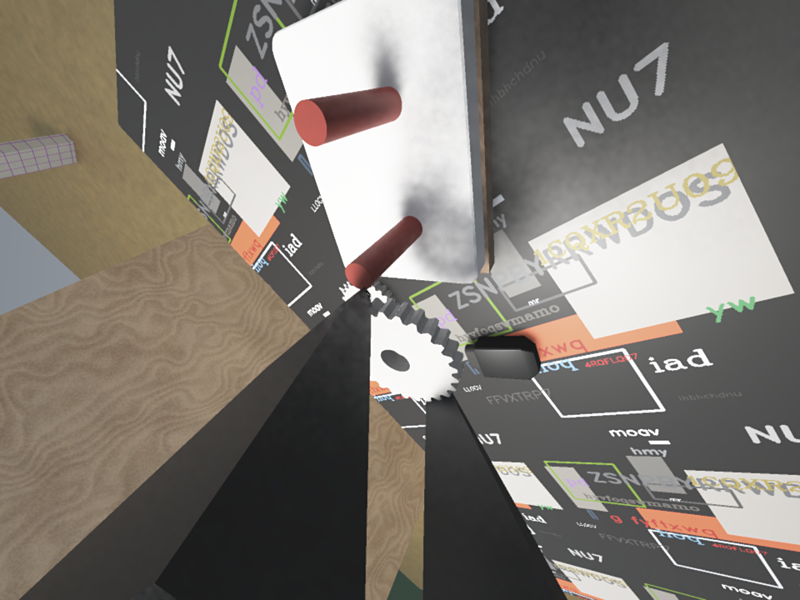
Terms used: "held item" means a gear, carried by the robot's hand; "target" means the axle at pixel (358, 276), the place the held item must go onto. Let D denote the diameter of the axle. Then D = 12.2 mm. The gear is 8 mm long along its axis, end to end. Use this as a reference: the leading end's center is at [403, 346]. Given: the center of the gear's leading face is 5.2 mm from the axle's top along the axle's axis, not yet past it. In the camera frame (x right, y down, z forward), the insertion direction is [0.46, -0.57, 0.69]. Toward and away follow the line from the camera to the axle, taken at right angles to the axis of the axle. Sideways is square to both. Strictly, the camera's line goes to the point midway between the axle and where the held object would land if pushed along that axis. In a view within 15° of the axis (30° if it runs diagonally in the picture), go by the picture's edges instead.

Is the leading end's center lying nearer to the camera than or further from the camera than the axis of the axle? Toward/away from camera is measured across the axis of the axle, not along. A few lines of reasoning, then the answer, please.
Leading end at [403, 346], axle at [358, 276]
Gap along the axis ≈ 5.2 mm
Pushed straight on, it lands at [408, 338]
Its miss has a component of 14.2 px further from the camera
Scale that way ≈ 1.6 px/mm
Offset = 14.2 / 1.6 = 8.9 mm
Final answer: further
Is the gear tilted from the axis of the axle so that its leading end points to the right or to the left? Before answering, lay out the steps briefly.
Leading end at [403, 346]
10 mm back along its center line: [392, 365]
If it were straight, that would be at [391, 364]
The difference has a component of 1.9 px to the right
At about 2.62 px/mm, that's 1.9 / 2.62 = 0.7 mm
Its rear end leans asin(0.7 / 10) = 4° that way, so its leading end points to the left
Final answer: left
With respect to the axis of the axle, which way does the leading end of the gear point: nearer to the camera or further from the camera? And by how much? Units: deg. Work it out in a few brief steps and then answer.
Leading end at [403, 346]
10 mm back along its center line: [392, 365]
If it were straight, that would be at [391, 364]
The difference has a component of 0.4 px further from the camera
At about 1.48 px/mm, that's 0.4 / 1.48 = 0.3 mm
Its rear end leans asin(0.3 / 10) = 2° that way, so its leading end points nearer to the camera
Final answer: 2 deg nearer
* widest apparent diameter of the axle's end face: 31 px
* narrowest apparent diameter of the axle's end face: 20 px
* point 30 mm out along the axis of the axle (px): [306, 324]
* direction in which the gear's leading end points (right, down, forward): [0.41, -0.62, 0.67]
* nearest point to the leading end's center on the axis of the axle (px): [350, 283]
